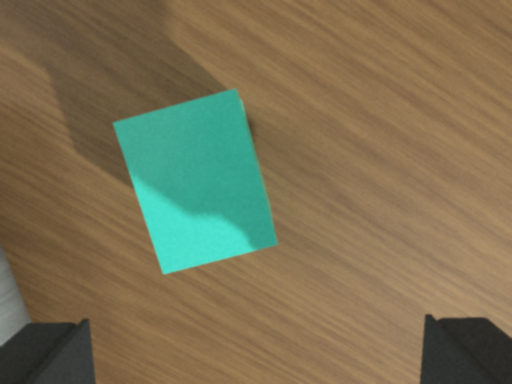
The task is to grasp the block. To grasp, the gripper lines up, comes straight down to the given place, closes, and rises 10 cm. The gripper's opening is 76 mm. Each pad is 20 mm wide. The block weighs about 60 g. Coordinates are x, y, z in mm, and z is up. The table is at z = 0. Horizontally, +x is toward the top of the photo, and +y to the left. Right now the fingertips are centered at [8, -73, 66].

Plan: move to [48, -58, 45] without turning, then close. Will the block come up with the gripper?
Yes
